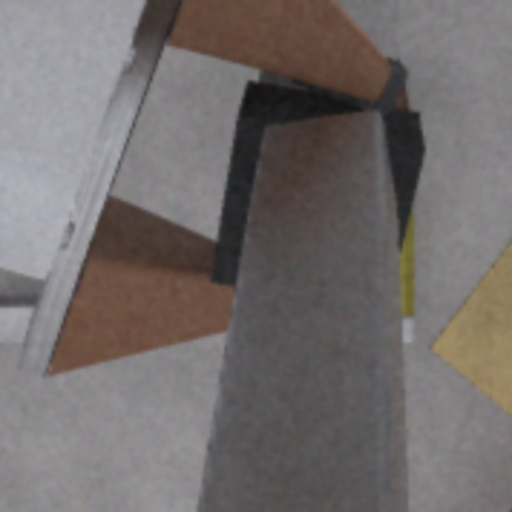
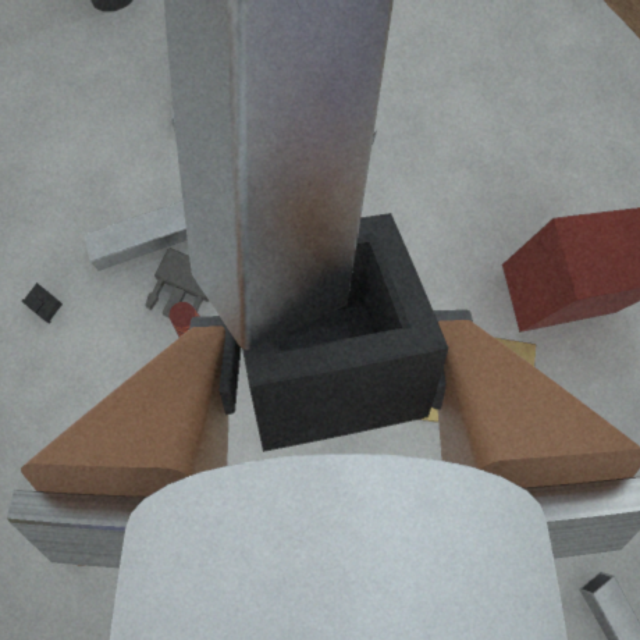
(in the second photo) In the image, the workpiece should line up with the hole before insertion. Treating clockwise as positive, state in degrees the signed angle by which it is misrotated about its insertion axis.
-20°

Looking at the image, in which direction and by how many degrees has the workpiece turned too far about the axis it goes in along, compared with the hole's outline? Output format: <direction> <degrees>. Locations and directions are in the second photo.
counterclockwise 20

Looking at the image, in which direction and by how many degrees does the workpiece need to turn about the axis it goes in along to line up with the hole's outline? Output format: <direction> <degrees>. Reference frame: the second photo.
clockwise 20

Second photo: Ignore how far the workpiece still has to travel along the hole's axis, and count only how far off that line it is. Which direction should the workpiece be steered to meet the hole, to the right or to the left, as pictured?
It should be steered to the right.

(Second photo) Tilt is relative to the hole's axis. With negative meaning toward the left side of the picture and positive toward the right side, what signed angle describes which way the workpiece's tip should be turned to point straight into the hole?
+5°

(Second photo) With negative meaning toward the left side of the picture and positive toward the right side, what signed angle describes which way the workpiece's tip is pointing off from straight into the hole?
-5°

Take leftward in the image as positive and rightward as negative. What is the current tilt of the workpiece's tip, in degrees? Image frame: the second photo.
5°
